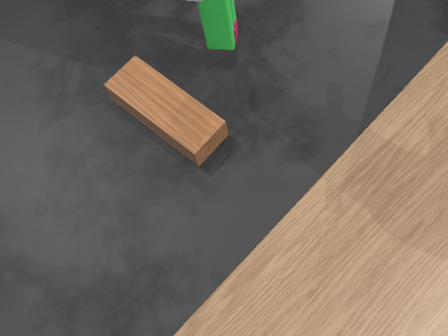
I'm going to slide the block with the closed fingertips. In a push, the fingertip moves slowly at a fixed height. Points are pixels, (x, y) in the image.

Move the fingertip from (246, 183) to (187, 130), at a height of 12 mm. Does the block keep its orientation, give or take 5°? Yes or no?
Yes
